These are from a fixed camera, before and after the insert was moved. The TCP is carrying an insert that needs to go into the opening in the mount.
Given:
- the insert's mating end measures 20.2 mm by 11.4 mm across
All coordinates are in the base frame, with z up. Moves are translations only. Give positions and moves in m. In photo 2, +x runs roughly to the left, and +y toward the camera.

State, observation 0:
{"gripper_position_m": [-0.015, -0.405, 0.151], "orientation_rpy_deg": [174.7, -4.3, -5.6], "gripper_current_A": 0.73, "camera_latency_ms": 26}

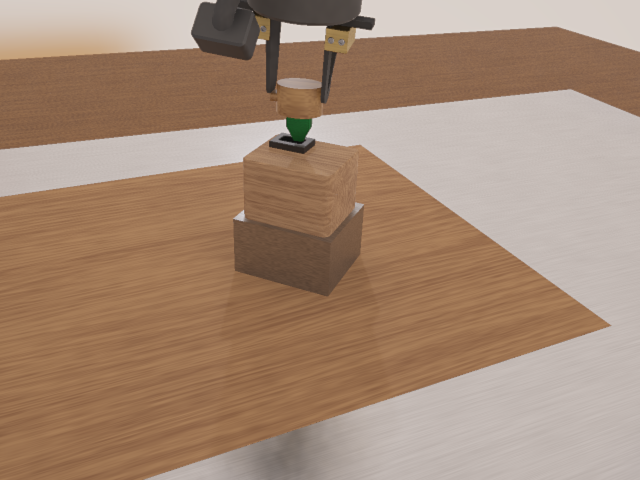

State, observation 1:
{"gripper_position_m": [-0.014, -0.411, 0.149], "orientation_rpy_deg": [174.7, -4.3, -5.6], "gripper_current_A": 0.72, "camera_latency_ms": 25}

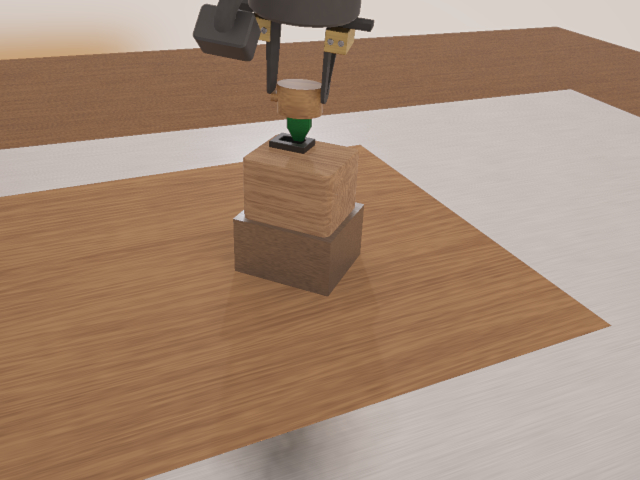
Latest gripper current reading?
0.72 A
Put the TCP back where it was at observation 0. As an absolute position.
[-0.015, -0.405, 0.151]
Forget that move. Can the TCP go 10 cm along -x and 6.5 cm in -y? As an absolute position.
[-0.114, -0.476, 0.149]
